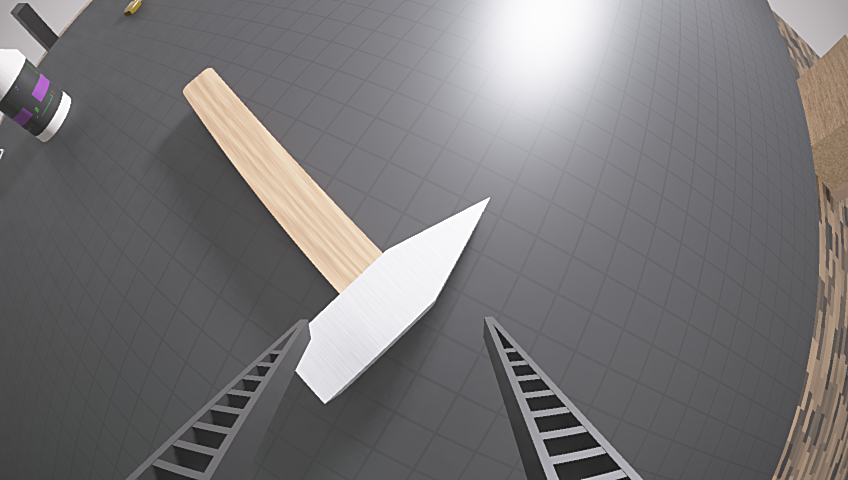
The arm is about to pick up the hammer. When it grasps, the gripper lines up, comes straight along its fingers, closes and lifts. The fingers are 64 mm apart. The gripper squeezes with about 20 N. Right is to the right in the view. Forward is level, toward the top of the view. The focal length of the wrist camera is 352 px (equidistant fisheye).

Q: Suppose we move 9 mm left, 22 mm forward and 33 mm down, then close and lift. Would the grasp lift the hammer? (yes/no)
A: no

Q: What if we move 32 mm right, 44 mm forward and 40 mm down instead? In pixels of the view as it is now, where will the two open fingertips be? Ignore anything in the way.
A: (403, 243) and (529, 240)

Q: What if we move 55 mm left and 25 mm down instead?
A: (222, 322) and (347, 327)

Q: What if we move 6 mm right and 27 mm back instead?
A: (323, 403) and (499, 400)

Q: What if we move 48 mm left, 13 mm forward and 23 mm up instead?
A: (173, 279) and (336, 281)
